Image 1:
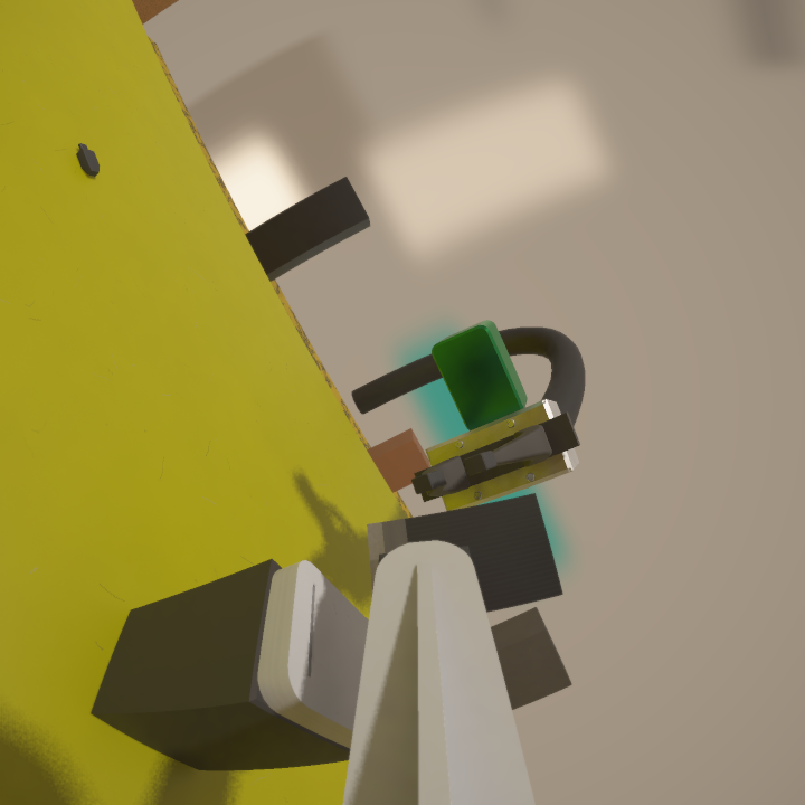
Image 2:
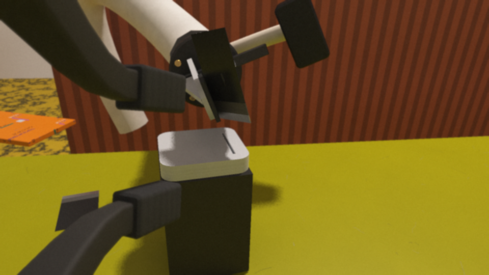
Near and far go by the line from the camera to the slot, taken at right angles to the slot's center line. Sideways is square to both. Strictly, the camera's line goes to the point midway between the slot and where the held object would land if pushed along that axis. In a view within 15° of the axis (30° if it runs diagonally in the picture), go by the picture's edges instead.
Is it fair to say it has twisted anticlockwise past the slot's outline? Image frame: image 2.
Yes
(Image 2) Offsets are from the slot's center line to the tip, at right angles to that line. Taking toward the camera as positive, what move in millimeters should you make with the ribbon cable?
-9.6 mm
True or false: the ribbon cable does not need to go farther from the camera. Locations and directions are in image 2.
False
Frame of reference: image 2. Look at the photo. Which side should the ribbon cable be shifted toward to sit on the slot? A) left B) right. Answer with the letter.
A
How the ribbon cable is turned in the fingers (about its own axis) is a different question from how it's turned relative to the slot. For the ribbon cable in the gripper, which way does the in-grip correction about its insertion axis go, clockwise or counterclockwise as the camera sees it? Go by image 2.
clockwise
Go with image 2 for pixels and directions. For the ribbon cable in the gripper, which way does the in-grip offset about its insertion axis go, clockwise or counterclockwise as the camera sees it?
counterclockwise
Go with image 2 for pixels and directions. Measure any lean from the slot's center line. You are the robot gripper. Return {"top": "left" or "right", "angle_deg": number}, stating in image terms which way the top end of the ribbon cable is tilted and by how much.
{"top": "left", "angle_deg": 16}
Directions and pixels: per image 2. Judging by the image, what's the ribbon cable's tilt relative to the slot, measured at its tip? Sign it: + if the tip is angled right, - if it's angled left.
16°
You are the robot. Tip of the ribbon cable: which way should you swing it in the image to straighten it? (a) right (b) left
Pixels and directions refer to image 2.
b
